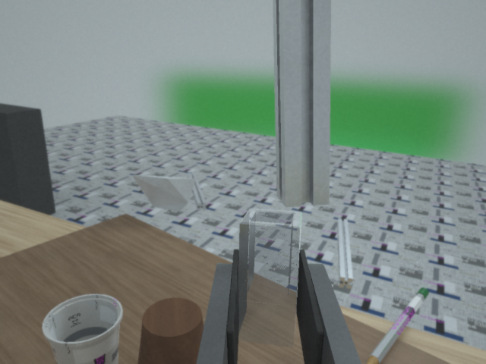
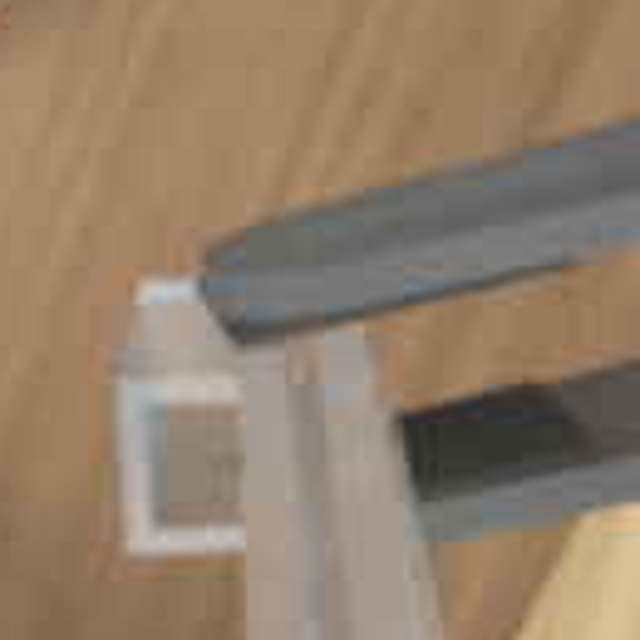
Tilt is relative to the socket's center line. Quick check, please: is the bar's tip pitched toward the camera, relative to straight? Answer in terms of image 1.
No

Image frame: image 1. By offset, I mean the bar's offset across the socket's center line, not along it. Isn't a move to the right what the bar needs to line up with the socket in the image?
No

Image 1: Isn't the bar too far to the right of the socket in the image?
Yes

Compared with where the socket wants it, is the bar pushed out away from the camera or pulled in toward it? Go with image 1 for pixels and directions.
Pulled in

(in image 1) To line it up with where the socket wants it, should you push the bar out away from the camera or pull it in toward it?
Push out

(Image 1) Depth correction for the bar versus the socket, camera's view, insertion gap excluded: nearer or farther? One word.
farther

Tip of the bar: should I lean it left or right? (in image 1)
Left.
